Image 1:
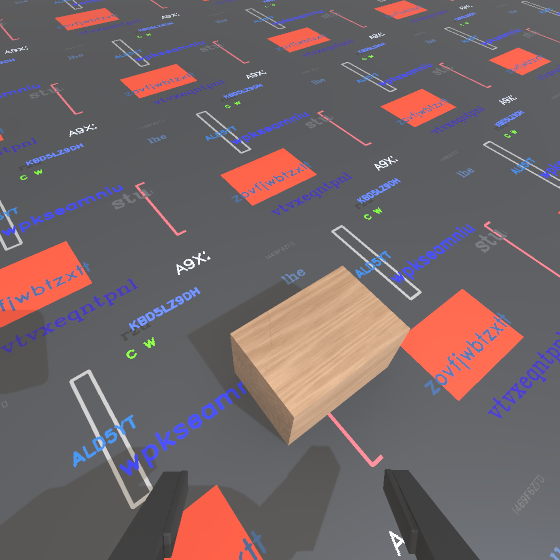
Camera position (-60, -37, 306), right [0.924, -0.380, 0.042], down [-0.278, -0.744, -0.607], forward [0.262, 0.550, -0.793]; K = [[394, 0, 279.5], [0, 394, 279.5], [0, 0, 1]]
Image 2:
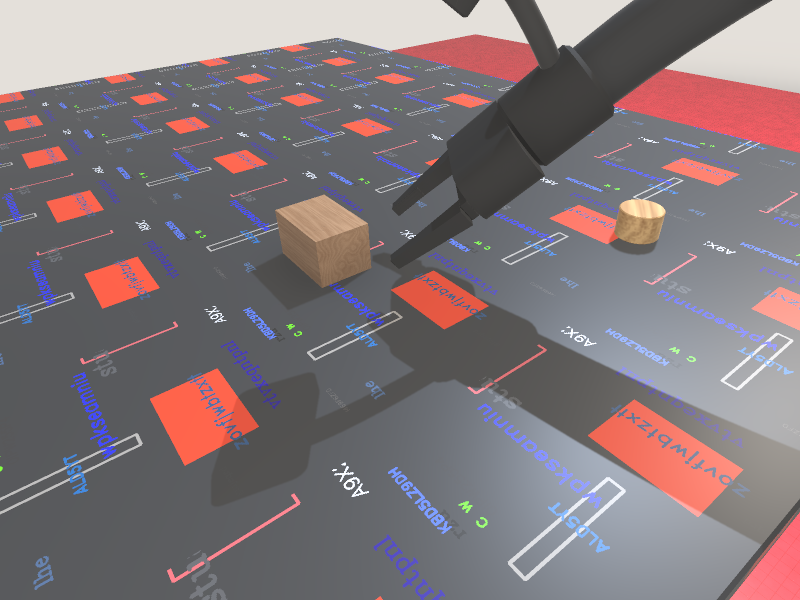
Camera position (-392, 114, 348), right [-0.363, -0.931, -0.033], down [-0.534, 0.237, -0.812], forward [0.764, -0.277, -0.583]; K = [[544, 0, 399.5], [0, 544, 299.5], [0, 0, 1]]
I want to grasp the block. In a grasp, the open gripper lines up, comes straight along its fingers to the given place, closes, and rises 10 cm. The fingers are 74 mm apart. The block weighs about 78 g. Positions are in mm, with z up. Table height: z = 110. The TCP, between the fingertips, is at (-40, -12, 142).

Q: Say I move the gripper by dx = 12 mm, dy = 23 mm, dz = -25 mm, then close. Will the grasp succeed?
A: No.

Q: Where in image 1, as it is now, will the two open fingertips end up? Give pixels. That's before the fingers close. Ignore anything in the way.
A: (209, 429) and (366, 429)
